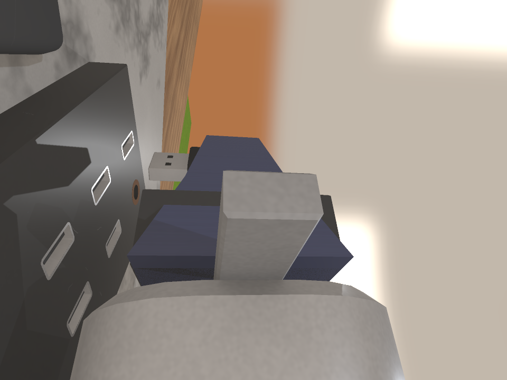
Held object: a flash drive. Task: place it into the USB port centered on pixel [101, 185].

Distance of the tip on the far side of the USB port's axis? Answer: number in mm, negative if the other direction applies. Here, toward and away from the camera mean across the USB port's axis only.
10.6
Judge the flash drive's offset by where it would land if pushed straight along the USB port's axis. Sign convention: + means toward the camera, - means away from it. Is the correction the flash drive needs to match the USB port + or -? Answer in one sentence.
The correction is +.
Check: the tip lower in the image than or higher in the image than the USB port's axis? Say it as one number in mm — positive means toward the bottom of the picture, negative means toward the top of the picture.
-6.5
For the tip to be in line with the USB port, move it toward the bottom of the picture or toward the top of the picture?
Down
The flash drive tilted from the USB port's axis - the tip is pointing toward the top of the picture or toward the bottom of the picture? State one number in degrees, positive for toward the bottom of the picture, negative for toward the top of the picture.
0
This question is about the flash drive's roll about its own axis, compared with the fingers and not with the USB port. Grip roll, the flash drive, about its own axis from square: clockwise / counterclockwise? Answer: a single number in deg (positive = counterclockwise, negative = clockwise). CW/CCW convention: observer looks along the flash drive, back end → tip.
-25
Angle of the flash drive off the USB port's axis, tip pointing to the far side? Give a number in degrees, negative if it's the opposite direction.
-4
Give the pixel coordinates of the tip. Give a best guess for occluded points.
[151, 165]
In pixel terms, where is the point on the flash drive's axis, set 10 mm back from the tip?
[182, 167]
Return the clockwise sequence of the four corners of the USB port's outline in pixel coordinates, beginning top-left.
[107, 167], [110, 180], [95, 203], [92, 189]
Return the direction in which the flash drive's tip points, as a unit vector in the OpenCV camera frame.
[-0.99, -0.03, -0.13]
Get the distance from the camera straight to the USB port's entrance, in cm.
10.6 cm
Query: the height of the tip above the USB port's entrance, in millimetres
11.7
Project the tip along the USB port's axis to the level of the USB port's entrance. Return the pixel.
[115, 164]
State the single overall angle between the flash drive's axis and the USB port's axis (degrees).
4
